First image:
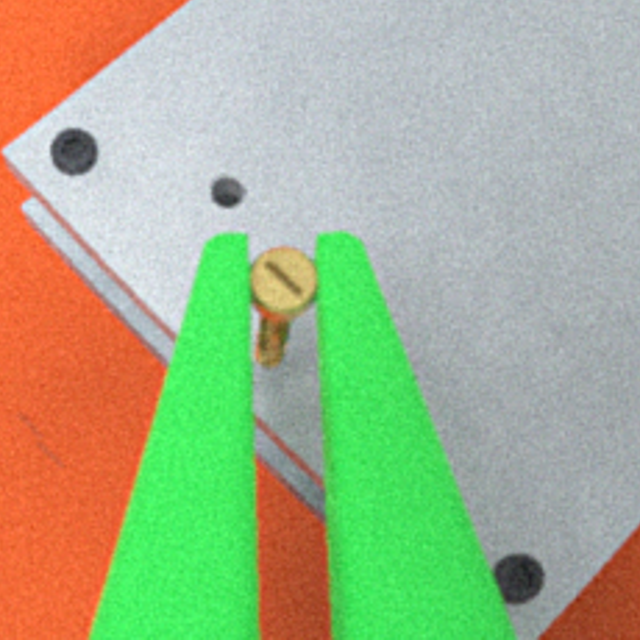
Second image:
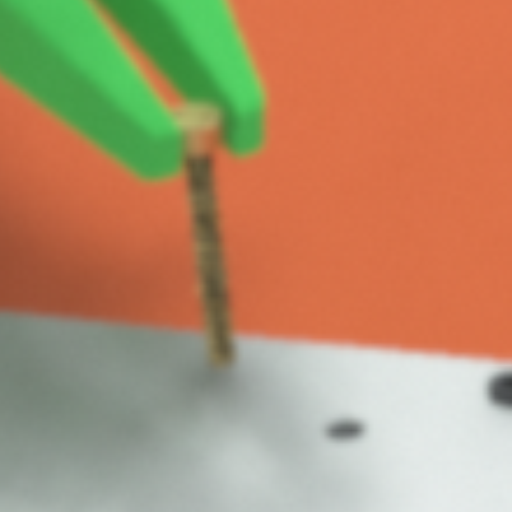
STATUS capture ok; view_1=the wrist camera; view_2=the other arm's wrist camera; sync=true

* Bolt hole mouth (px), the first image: (227, 190)
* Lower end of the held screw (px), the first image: (268, 354)
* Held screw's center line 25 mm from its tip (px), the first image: (283, 282)
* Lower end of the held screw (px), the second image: (222, 360)
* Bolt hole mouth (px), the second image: (345, 429)
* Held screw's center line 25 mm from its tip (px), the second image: (193, 126)
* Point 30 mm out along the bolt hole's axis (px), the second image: (321, 134)
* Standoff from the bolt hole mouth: 0 mm
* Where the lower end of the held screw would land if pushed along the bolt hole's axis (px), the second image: (222, 361)
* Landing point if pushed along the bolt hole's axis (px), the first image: (268, 355)
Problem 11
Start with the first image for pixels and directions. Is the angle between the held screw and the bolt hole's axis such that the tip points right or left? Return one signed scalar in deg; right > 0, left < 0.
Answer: 0
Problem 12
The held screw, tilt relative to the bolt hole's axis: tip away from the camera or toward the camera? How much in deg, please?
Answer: Away, 1°
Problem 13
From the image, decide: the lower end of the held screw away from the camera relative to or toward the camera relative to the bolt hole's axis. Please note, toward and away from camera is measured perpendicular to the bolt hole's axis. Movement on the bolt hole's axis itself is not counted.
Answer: Toward
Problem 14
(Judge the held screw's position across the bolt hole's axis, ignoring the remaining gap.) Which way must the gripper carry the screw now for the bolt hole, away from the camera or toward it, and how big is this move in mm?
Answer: Away from the camera, 17 mm.
